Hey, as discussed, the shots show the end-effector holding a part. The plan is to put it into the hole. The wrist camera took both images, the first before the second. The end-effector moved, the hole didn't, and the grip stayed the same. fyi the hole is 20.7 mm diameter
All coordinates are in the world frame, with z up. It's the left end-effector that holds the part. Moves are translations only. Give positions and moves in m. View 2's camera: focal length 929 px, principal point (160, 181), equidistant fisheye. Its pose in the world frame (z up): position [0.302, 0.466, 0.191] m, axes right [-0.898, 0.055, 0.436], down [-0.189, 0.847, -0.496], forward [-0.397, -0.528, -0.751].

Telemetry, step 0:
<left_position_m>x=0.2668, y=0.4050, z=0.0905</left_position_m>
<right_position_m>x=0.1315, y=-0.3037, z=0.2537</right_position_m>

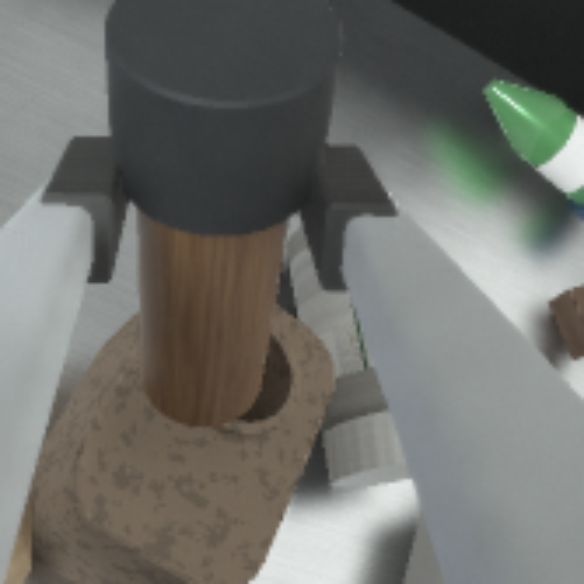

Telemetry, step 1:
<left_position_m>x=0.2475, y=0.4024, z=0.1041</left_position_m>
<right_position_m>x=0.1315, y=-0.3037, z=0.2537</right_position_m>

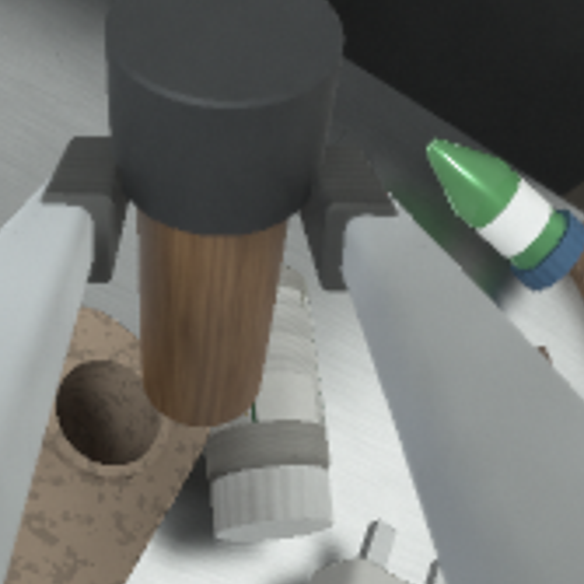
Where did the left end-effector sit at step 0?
x=0.2668, y=0.4050, z=0.0905
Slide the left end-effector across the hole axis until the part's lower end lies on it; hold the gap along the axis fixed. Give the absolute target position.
x=0.2556, y=0.4023, z=0.1041
